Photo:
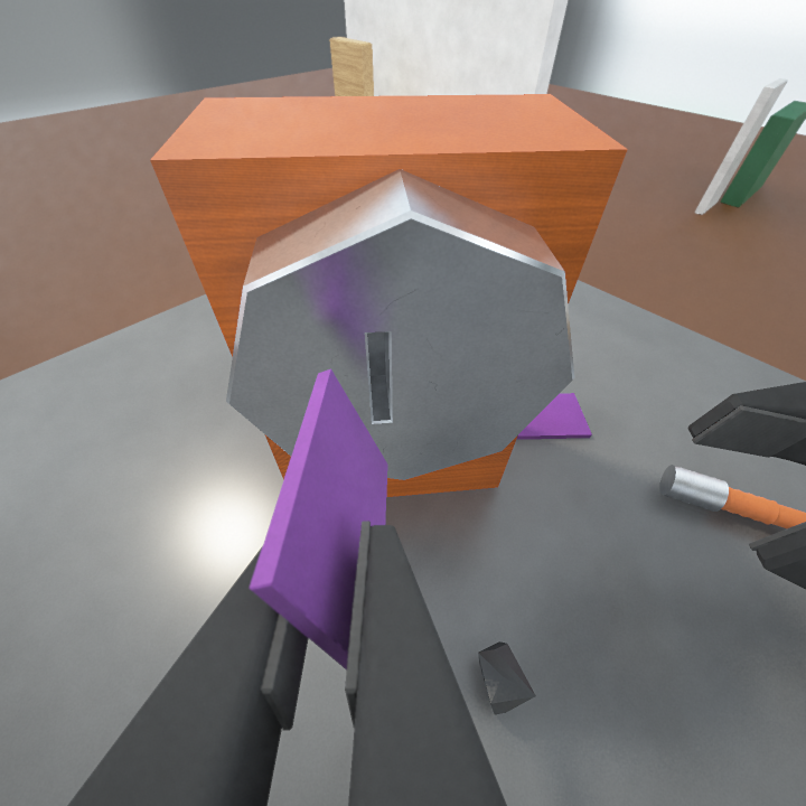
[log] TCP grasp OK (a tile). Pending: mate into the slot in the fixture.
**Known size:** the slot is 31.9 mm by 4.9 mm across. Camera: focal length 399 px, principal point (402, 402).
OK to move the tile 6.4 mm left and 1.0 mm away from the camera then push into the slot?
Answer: No. That move goes the wrong way. Swing the tile's tail end 6° right and 13° away from the camera, pivoting on its tip. Roll it 22° clockwise, as seen from its tail end. Shift the tile 6.4 mm right and 1.0 mm away from the camera. Then push it straight in.
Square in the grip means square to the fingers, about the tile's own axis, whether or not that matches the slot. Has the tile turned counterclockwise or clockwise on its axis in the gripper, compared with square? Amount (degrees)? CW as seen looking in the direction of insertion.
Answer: 22° counterclockwise
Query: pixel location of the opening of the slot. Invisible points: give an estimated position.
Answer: (380, 383)
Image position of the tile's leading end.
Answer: (356, 422)
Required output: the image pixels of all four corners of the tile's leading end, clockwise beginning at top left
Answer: (318, 372), (331, 368), (387, 463), (376, 467)
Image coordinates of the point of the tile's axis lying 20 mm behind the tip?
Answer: (346, 488)
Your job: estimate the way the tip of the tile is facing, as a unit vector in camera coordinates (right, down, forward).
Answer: [0.00, -0.59, 0.81]
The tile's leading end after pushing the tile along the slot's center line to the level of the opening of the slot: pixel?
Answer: (354, 381)
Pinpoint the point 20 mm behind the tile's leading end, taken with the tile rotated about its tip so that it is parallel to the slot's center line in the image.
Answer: (358, 501)
